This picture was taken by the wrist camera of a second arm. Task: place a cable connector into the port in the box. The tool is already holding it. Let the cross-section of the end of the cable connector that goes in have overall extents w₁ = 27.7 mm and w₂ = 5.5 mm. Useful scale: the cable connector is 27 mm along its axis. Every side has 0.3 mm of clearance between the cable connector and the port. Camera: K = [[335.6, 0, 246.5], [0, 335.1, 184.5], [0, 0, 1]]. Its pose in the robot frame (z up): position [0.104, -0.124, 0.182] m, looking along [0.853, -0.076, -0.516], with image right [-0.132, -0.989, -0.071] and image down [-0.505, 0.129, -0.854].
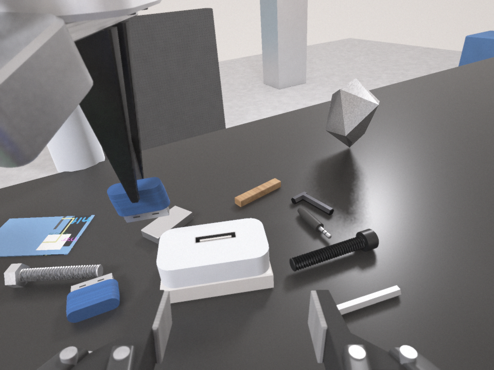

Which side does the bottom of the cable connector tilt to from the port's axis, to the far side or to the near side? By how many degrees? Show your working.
If it were straight, the cable connector would be seen about 57° from end-on
It's seen about 47° from end-on
Its upper end leans 57 - 47 = 10° to the near side, so its bottom points to the far side
Answer: far side, 10 deg
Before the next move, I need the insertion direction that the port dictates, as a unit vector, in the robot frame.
[0.00, 0.00, -1.00]
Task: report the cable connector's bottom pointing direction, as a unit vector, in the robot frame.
[0.20, -0.08, -0.98]
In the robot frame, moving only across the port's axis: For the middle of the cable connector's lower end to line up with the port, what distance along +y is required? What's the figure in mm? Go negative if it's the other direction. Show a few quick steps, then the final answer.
Move right ≈ 40.5 mm, along [0.15, -0.99, 0.00]
Move to the far side ≈ -5.2 mm, along [0.99, 0.15, 0.00]
y: 40.5 × -0.99 + -5.2 × 0.15 = -40.9 mm
Answer: -40.9
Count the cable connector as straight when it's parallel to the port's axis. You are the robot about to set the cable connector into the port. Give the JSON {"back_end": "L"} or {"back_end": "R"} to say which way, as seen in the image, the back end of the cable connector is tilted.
{"back_end": "L"}
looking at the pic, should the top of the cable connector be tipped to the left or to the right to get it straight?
right
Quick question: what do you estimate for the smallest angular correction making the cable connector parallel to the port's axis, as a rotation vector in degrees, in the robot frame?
[4, 12, 0]
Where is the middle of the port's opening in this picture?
(215,237)
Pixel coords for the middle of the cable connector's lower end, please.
(148,216)
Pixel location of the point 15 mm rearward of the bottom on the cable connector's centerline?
(140,200)
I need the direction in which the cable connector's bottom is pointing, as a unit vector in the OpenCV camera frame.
[0.12, 0.72, 0.68]
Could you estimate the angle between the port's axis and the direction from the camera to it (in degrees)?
51 deg
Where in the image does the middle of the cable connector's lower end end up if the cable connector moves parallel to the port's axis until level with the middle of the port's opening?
(156,246)
